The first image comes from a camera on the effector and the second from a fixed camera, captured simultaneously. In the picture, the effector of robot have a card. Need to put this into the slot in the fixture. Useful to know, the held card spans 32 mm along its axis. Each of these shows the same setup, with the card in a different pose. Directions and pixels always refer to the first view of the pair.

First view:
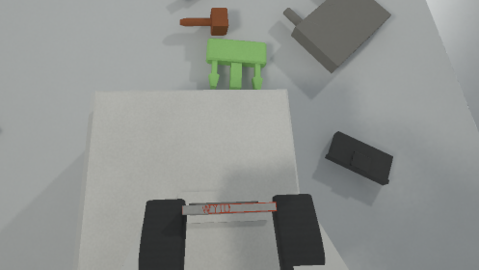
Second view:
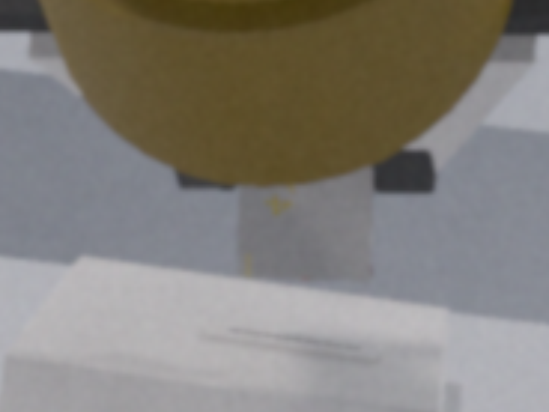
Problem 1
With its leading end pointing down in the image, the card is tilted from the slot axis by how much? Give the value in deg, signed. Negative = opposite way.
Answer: -3

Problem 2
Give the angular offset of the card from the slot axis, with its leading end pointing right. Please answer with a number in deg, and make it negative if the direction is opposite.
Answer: 7

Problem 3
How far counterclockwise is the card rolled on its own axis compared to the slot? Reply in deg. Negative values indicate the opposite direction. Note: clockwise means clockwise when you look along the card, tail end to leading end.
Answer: 0

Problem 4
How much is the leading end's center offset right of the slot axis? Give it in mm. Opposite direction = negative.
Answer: 0.4

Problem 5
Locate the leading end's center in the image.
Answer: (229, 210)

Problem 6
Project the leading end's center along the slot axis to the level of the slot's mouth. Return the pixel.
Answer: (225, 213)

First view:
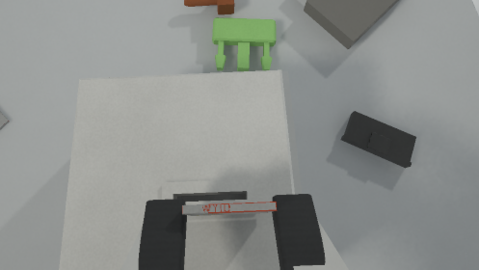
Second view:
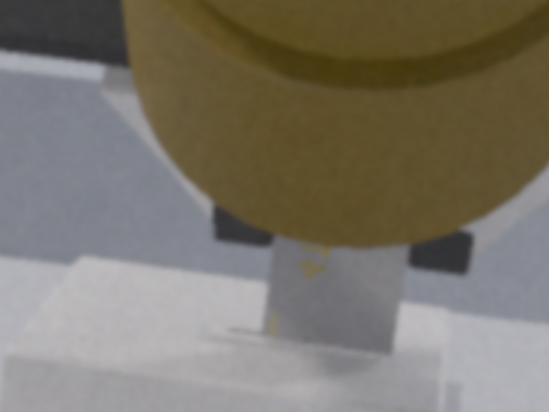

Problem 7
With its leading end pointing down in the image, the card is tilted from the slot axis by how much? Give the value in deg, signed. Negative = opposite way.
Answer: 0

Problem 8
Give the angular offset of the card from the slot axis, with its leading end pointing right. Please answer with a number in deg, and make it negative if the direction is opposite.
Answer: 0

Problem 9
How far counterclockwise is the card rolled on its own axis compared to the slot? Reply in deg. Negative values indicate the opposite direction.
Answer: 0

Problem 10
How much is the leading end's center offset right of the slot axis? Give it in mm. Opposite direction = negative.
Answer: 6.3

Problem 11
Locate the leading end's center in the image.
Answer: (229, 211)

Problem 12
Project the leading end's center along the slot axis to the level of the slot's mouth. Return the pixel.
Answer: (229, 211)
